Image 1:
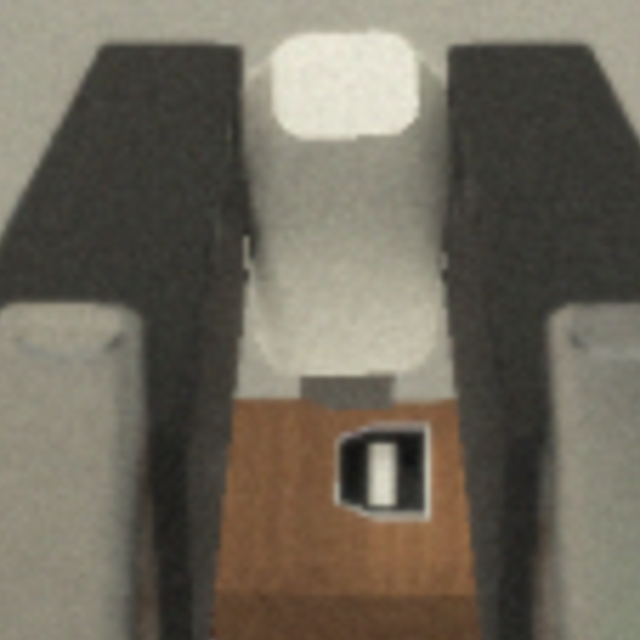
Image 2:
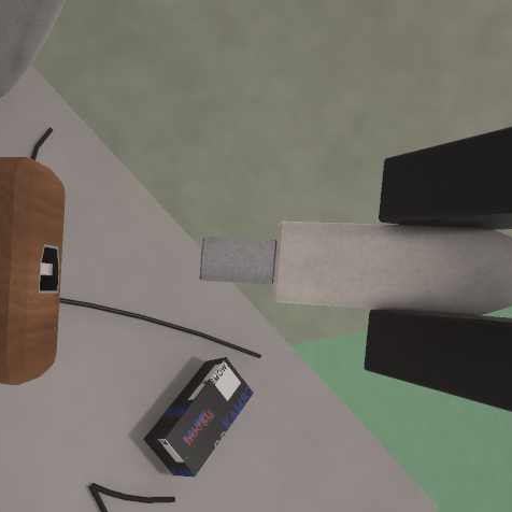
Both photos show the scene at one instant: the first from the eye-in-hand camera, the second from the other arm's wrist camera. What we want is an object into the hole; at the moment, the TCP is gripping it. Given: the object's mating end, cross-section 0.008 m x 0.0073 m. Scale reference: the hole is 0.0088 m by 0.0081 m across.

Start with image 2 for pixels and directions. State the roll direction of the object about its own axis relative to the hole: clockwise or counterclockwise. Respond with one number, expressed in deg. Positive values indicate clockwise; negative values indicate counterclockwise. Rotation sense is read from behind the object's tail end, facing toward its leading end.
-3
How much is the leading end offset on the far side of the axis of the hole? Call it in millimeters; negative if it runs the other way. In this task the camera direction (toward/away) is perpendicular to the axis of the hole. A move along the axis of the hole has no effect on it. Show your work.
Image 2: leading end at [203, 258], hole at [49, 269]
Image 1: leading end at [345, 366], hole at [382, 471]
Let g be the gap along the axis, d the offset away from image 2's camera, and s the offset downward in image 2
s ≈ -3.5 mm
In image 2 it looks 26.4 mm out along the axis: 0.92 g + 0.38 d + 0.01 s = 26.4
In image 1 it looks 8.5 mm out along the axis: 0.31 g + 0.95 d + 0.08 s = 8.5
Solving: g = 28.8 mm, d = -0.2 mm
Answer: -0.2
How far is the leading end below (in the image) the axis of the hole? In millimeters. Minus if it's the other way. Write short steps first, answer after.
Leading end at [203, 258], hole at [49, 269]
Gap along the axis ≈ 28.7 mm
Pushed straight in, it lands at [50, 250]
Its miss has a component of 18.9 px toward the top of the picture
Scale that way ≈ 5.36 px/mm
Offset = 18.9 / 5.36 = 3.5 mm
Answer: -3.5
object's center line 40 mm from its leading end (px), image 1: [345, 144]
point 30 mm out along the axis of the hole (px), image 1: [389, 359]
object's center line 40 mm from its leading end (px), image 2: [463, 271]
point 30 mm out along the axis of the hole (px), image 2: [210, 279]
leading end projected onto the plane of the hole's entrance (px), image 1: [345, 472]
